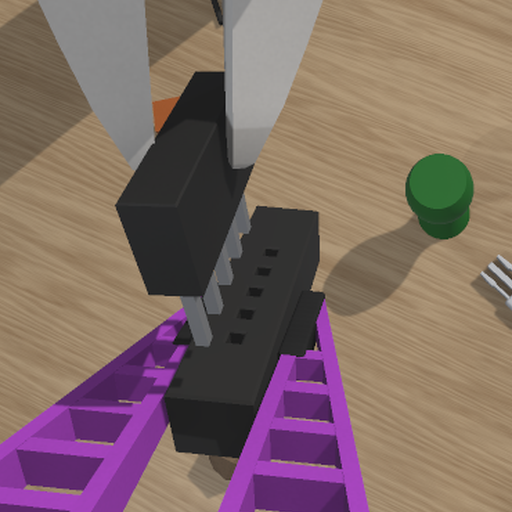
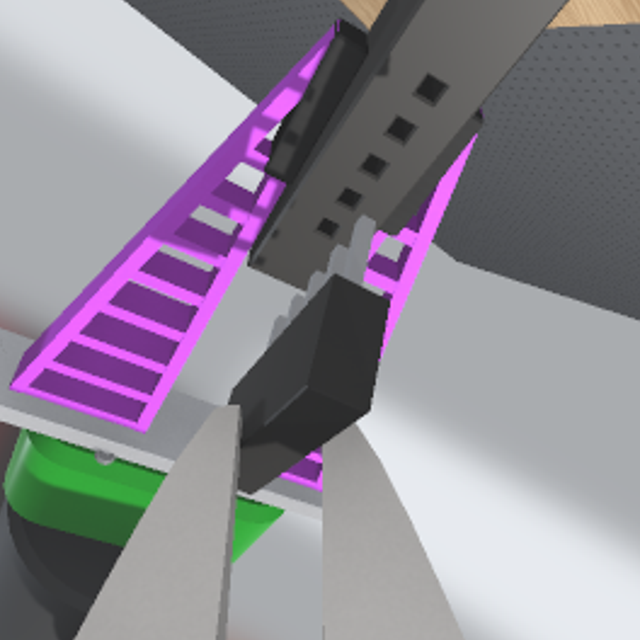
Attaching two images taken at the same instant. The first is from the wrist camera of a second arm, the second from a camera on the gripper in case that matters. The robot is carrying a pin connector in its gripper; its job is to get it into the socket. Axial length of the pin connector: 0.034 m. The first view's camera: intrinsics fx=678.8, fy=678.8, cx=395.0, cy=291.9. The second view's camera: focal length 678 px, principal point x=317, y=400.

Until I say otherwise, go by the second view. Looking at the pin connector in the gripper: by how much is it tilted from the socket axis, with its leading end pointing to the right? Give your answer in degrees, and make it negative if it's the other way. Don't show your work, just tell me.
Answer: 6.0
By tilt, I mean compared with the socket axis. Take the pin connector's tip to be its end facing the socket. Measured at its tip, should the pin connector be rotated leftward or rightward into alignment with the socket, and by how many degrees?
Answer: Leftward, 6.0°
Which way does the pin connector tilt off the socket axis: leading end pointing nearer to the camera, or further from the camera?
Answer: Nearer
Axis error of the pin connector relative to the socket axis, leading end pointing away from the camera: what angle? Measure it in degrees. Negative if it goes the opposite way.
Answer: -4.7
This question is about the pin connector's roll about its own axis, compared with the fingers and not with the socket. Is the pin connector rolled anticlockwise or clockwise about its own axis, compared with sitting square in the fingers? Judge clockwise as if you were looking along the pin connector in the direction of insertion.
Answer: Clockwise
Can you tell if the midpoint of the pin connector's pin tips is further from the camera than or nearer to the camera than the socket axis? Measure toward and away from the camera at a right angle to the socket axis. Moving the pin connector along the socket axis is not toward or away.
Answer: Further
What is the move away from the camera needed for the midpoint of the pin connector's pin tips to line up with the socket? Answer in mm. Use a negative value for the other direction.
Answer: -13.1
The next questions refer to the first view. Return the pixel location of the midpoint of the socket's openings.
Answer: x=254, y=290
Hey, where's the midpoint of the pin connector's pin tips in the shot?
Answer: x=226, y=280
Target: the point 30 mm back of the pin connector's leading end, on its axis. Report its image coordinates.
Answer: x=192, y=150
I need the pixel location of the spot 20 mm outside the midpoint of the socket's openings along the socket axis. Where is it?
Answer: x=247, y=215
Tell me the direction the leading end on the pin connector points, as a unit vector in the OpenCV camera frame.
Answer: [0.01, 0.72, 0.70]
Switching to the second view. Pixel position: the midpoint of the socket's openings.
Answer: x=373, y=166
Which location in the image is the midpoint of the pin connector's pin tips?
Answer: x=319, y=276
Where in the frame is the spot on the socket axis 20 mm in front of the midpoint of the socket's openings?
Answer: x=367, y=249
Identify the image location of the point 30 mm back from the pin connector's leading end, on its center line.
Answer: x=280, y=427
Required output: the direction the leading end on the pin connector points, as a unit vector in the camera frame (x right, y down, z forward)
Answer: [0.20, -0.85, 0.49]
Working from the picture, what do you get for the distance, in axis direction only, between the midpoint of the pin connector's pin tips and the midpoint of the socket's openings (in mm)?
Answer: 13.7 mm
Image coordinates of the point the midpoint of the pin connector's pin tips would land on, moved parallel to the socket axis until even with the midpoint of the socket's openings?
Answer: x=326, y=223
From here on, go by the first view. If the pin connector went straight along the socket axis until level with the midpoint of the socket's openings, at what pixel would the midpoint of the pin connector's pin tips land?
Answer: x=232, y=333
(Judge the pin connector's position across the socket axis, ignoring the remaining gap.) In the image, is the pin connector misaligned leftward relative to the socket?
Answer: Yes
